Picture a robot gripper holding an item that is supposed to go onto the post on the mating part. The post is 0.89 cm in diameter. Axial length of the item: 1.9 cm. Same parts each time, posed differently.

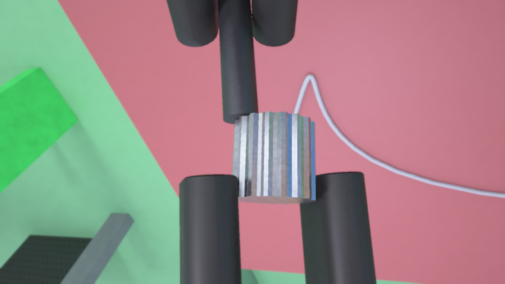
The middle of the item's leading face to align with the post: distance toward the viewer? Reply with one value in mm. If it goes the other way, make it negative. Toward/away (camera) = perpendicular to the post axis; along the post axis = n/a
3.3
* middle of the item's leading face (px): (274, 124)
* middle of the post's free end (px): (241, 119)
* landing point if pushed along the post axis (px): (274, 120)

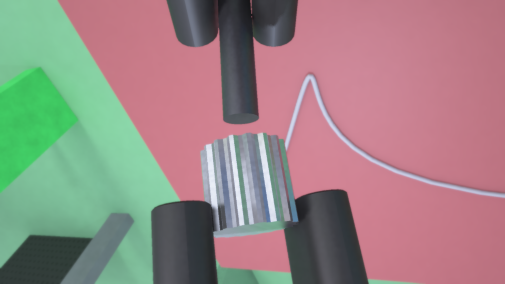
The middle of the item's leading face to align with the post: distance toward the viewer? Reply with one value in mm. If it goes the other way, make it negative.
-0.1
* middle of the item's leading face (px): (243, 149)
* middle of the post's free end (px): (241, 119)
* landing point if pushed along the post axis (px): (241, 118)

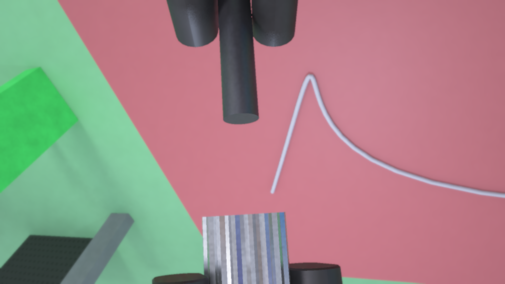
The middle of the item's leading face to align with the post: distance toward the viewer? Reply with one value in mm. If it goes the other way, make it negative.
5.6
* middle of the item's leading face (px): (243, 214)
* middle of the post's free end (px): (241, 119)
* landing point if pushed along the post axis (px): (238, 125)

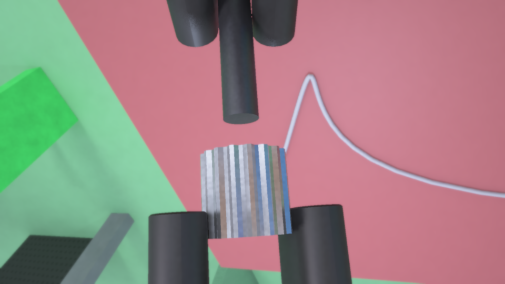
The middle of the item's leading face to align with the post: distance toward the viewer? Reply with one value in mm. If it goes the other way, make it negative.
0.0
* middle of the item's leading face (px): (243, 154)
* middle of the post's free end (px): (241, 119)
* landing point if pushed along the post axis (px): (241, 119)

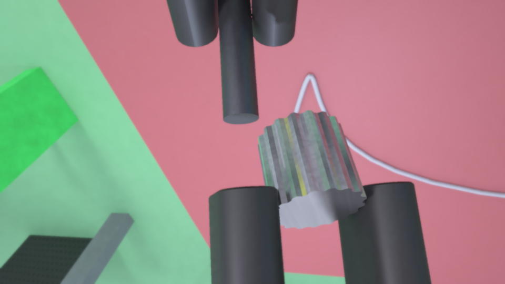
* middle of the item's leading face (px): (299, 137)
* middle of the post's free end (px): (241, 119)
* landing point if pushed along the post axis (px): (296, 115)

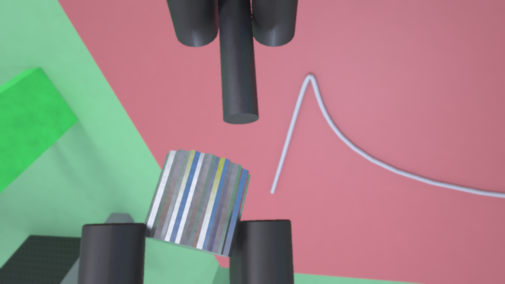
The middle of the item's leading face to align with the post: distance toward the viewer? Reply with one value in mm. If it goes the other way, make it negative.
0.8
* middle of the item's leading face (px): (209, 165)
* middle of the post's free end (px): (241, 119)
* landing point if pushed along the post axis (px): (207, 121)
